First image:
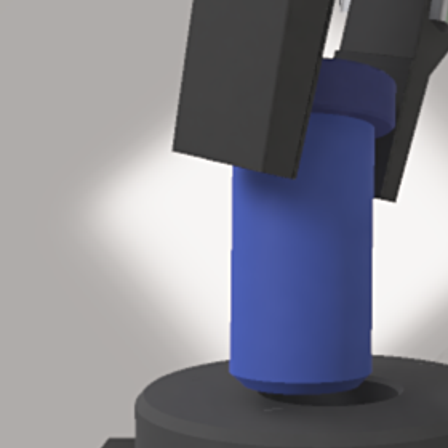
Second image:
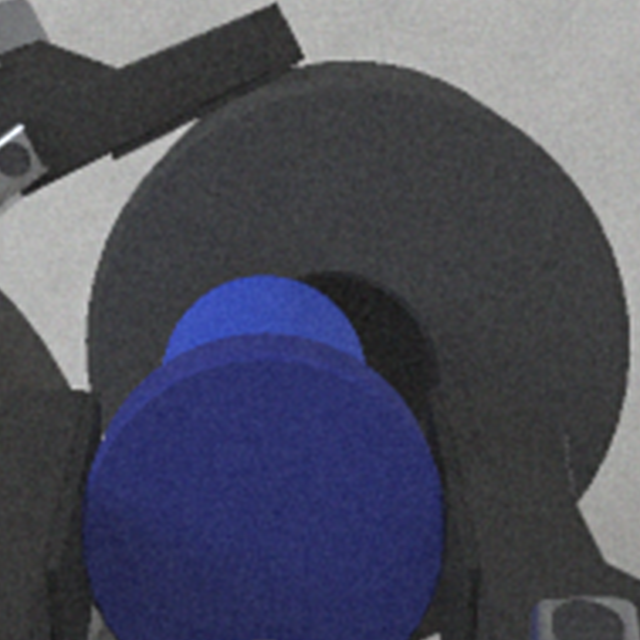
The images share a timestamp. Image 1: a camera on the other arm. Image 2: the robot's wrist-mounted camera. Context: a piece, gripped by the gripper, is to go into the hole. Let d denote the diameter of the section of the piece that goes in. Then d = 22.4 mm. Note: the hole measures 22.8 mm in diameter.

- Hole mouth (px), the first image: (330, 387)
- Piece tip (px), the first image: (300, 382)
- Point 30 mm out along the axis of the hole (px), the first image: (329, 207)
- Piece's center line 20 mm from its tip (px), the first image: (302, 255)
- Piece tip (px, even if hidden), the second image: (264, 371)
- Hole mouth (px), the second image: (332, 377)
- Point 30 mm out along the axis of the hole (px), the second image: (335, 468)
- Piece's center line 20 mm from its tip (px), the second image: (263, 427)
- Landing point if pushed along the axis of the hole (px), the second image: (264, 365)
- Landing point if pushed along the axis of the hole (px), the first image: (300, 396)
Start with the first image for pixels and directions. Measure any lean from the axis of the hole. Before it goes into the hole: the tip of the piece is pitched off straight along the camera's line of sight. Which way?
Toward the lens
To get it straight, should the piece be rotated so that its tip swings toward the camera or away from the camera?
Away from the camera
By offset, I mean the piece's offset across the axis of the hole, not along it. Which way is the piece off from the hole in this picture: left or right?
left
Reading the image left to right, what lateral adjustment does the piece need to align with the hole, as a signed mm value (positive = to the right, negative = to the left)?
+5 mm
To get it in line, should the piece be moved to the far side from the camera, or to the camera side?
To the far side from the camera, 6 mm.
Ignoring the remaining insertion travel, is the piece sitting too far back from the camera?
No.
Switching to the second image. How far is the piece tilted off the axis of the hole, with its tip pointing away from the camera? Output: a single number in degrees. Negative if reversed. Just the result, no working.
0.2
